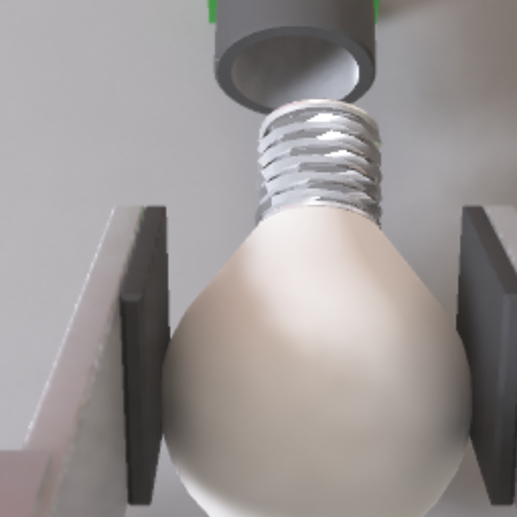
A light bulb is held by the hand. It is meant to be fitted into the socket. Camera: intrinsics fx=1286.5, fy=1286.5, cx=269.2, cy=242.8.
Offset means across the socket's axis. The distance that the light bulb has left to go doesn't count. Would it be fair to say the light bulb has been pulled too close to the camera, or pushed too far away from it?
pushed

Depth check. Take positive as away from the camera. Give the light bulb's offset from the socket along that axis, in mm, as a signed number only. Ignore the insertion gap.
+2

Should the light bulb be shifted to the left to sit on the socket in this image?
Yes

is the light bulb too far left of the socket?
no

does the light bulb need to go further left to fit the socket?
yes
